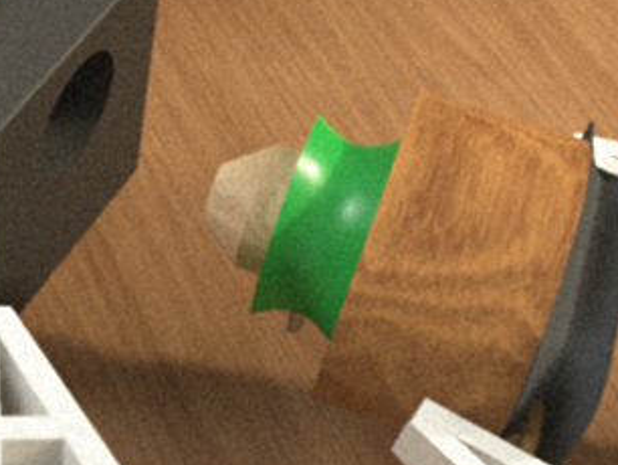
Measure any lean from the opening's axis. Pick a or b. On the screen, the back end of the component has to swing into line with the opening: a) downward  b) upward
a

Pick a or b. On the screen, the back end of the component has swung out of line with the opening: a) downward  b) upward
b

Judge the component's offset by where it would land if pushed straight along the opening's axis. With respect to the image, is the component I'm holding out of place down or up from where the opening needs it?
down

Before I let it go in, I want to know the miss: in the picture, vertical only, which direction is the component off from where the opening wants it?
Down

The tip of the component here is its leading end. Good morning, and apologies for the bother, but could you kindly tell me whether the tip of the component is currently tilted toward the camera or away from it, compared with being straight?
Toward

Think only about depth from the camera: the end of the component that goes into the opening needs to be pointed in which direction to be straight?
Away from the camera

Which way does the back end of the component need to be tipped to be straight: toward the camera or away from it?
The back end needs to be tipped toward the camera.
